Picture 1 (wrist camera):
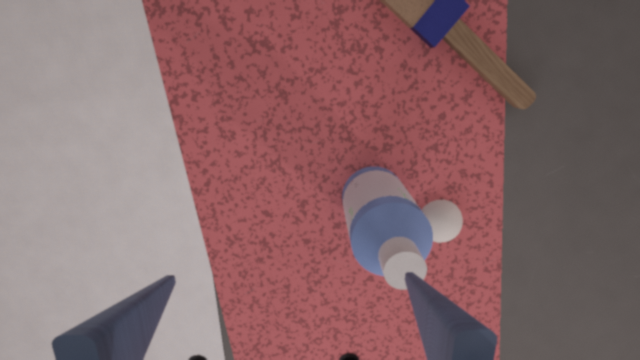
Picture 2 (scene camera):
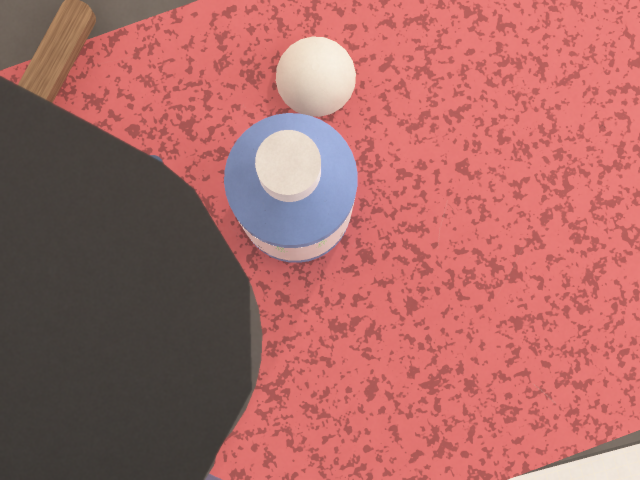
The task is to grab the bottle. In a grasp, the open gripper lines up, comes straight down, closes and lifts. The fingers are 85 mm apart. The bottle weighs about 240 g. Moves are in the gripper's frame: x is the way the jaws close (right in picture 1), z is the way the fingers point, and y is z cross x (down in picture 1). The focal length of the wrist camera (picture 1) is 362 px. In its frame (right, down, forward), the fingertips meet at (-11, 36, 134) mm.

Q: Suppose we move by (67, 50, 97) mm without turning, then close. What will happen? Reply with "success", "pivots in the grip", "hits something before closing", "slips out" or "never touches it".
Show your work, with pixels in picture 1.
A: Open fingertips: (339, 260) and (465, 259)
Their height above the table: 131 mm
Way in: clear.
The fingers overlap it by 9 mm from their tips.
Width at the pads: 27 mm
Once gripped, the pads press on it head-on.
Weight: about 240 g
Center of mass: (382, 219), 2 mm horizontally from the middle of where it's gripped
The pads can hold that.
Answer: success
